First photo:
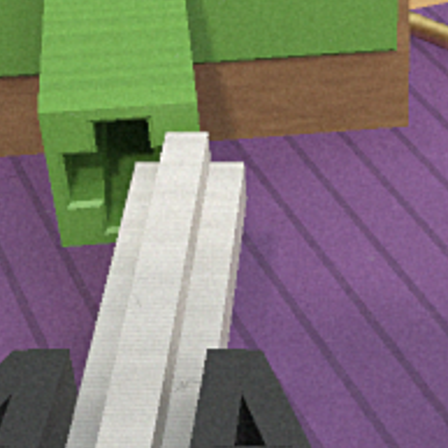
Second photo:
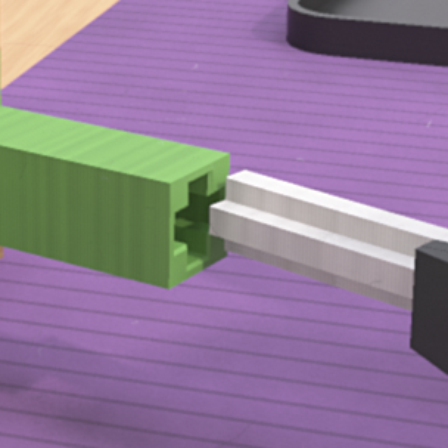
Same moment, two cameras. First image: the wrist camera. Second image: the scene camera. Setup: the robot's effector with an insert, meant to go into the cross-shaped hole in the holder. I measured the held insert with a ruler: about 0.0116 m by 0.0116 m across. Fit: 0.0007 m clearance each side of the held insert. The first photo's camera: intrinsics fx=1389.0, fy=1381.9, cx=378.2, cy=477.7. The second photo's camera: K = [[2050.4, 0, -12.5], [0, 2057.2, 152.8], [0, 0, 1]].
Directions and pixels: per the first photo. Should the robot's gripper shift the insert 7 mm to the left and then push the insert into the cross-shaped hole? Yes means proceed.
No. Swing the insert's tail end 9° to the right, pivoting on its tip. Then make that move, and push it straight in.
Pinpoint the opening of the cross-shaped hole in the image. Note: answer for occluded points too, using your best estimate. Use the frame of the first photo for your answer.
[127, 176]
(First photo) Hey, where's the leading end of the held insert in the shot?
[192, 180]
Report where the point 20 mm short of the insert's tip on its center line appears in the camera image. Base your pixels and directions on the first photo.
[171, 287]
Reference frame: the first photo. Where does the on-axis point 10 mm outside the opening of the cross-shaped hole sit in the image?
[129, 226]
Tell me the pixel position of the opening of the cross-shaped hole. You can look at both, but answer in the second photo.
[199, 220]
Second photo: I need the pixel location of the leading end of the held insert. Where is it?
[234, 210]
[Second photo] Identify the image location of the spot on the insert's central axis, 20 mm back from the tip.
[342, 243]
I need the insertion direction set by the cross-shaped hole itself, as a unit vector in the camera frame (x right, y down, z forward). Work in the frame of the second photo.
[-0.79, -0.18, 0.58]
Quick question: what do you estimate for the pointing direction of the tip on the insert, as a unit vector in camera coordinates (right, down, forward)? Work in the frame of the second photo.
[-0.69, -0.22, 0.69]
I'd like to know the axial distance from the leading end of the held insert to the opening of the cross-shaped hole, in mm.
2 mm
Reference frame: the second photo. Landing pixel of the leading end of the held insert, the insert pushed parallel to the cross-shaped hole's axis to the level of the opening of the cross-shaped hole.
[224, 207]
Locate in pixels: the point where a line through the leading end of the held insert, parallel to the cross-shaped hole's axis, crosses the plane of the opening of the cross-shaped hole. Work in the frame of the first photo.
[191, 172]
